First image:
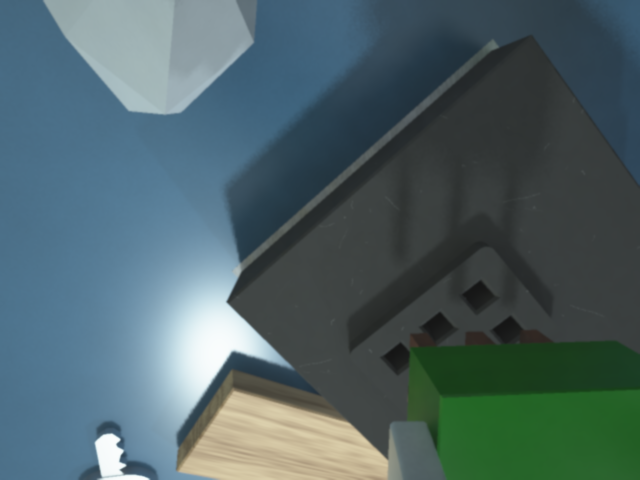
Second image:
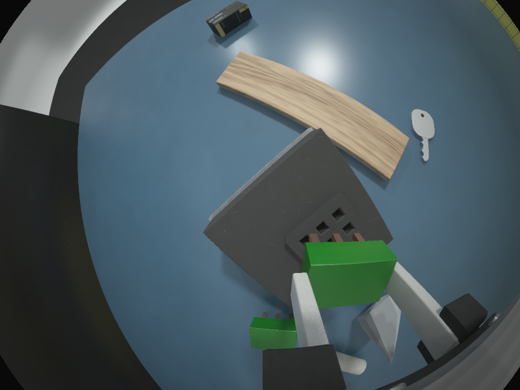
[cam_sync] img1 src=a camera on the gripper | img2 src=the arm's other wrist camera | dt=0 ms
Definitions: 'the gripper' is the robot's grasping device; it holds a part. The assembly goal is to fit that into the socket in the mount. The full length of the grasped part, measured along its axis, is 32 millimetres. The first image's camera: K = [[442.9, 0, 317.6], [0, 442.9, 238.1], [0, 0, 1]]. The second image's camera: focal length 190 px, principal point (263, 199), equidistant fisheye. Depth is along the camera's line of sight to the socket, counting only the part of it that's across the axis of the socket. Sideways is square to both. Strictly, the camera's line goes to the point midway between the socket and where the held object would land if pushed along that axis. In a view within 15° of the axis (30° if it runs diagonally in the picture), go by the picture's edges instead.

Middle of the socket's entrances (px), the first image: (454, 344)
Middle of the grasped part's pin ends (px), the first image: (471, 365)
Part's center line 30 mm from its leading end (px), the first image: (553, 461)
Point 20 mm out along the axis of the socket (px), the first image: (484, 394)
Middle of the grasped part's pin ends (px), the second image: (333, 246)
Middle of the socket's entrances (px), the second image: (327, 235)
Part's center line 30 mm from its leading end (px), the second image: (349, 284)
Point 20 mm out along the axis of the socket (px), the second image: (339, 252)
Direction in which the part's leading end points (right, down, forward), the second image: [0.07, -0.32, 0.95]
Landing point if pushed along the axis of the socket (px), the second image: (327, 237)
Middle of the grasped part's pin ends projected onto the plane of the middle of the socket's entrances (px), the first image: (456, 340)
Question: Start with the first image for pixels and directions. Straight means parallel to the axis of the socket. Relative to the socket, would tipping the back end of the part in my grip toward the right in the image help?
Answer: No
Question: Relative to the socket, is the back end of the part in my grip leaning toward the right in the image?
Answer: Yes
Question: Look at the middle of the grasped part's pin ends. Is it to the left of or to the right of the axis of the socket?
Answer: Right
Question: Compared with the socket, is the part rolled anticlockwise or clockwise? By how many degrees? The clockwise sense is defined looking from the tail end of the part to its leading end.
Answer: Clockwise, 41.9 degrees
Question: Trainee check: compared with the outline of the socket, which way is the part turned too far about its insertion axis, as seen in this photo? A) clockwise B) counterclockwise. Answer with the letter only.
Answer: A
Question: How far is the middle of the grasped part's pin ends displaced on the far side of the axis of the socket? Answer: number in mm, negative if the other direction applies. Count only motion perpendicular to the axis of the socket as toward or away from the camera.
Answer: -1
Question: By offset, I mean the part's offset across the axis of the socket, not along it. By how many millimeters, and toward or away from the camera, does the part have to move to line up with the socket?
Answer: 1 mm away from the camera.
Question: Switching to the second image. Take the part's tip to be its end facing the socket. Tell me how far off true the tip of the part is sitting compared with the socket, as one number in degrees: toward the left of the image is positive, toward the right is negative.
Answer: -5.4°
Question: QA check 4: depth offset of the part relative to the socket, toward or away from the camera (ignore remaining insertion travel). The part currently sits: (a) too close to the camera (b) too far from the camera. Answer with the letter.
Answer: b
